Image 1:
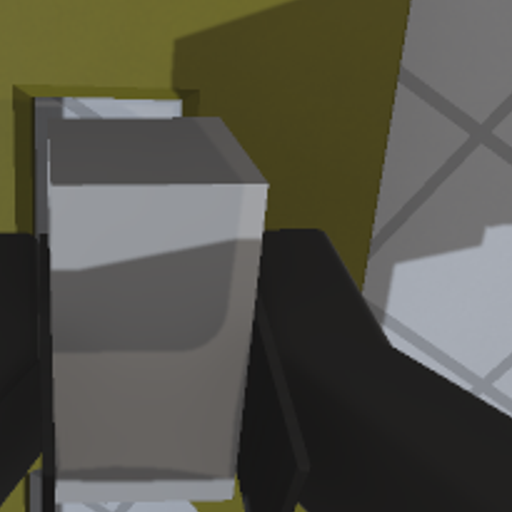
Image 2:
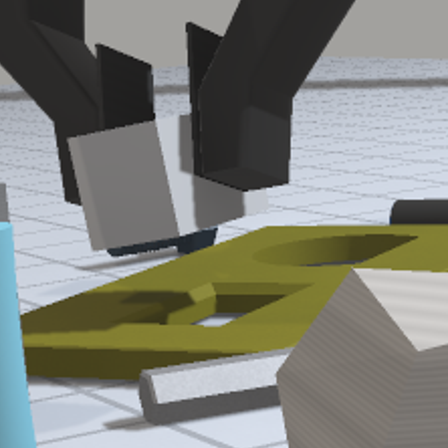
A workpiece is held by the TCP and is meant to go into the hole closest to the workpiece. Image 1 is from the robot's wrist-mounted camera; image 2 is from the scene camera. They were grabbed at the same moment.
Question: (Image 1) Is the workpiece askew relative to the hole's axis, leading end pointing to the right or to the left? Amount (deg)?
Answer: 9° left
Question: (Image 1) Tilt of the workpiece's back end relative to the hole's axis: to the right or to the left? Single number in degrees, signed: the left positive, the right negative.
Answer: -9
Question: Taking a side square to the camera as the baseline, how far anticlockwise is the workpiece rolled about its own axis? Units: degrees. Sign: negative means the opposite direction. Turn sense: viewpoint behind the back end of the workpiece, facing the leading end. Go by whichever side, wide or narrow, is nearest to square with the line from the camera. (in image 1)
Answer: -14
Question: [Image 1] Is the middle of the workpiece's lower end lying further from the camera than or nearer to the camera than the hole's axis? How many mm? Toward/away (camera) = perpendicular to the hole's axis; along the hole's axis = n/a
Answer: 3 mm nearer
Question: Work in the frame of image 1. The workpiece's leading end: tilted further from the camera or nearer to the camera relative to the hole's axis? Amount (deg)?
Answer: 0°
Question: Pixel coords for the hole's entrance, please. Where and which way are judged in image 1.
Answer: (101, 232)
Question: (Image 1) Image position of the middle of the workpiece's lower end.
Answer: (127, 262)
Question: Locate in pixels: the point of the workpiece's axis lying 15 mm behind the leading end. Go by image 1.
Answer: (143, 327)
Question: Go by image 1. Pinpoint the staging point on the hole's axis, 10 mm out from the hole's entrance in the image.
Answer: (95, 264)
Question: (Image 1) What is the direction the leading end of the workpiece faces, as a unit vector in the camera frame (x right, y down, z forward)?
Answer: [-0.03, -0.42, 0.91]
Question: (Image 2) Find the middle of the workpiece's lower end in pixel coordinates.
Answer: (183, 229)
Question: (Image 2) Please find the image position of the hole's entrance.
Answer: (215, 302)
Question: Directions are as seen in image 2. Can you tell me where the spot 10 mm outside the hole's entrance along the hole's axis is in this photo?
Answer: (210, 250)
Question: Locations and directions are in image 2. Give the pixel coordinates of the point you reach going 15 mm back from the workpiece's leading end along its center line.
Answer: (166, 150)
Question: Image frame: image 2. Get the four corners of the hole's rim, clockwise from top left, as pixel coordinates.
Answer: (122, 321), (215, 284), (302, 285), (215, 323)
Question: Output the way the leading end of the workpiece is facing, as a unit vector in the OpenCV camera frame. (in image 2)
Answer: [0.20, 0.97, 0.16]
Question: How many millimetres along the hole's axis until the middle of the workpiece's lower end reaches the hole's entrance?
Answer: 14 mm
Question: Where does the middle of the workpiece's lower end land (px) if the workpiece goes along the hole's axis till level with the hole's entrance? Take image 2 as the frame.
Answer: (190, 304)
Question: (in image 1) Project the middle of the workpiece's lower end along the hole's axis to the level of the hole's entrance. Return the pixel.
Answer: (132, 217)
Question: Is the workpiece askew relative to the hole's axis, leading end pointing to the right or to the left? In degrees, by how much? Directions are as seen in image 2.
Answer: 7° right
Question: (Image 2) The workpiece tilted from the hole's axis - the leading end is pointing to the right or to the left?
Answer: right
